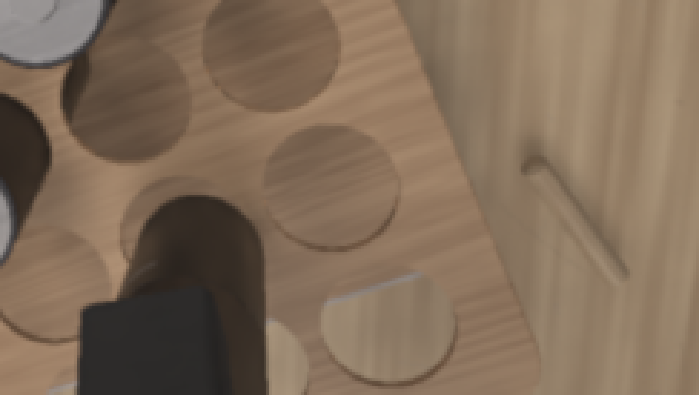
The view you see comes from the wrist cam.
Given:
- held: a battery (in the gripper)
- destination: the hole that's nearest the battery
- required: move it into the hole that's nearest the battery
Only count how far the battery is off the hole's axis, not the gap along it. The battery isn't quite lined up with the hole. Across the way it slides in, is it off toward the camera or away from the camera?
away

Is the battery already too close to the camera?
No

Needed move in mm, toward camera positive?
2.2 mm

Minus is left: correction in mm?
-2.6 mm

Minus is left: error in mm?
2.6 mm

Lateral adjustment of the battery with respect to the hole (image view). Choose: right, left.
Left

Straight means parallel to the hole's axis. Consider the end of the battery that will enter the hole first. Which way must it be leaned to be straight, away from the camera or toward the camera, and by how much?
Toward the camera, 8.1°

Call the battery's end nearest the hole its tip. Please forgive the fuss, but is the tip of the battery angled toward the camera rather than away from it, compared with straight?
No
